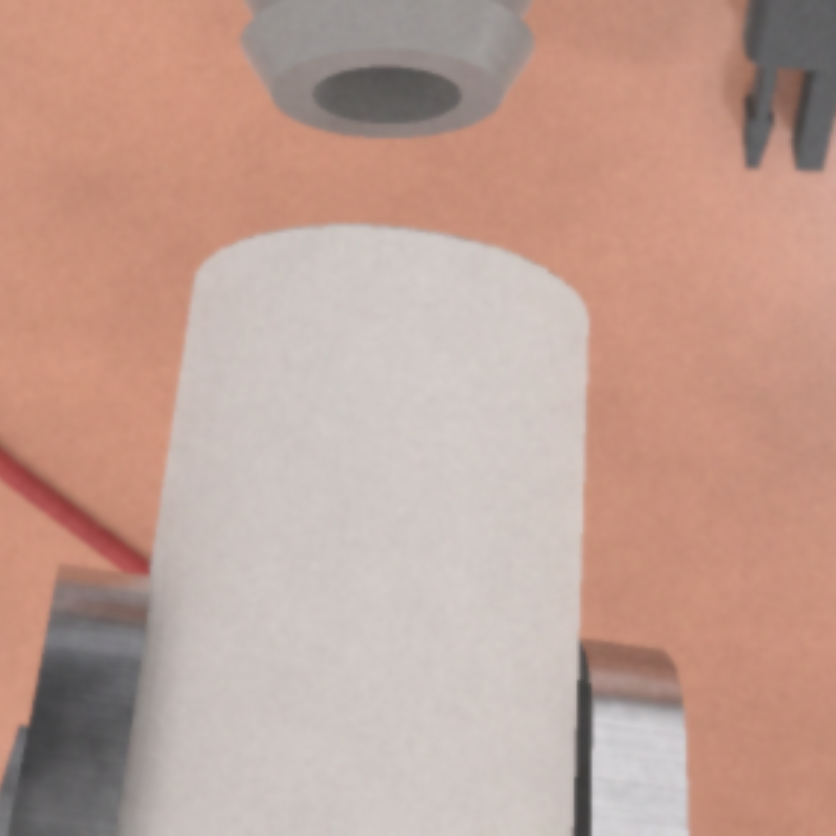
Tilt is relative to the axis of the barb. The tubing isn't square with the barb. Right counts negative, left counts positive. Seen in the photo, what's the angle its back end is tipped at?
5°

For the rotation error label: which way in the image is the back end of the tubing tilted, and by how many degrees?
Left, 5°

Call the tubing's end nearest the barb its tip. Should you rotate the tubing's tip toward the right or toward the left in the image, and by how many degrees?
Toward the left, 5°

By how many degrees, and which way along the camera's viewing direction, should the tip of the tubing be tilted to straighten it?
5° toward the camera

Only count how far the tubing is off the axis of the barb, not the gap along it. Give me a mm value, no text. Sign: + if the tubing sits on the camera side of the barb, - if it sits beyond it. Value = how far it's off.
-5

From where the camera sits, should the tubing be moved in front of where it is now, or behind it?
in front
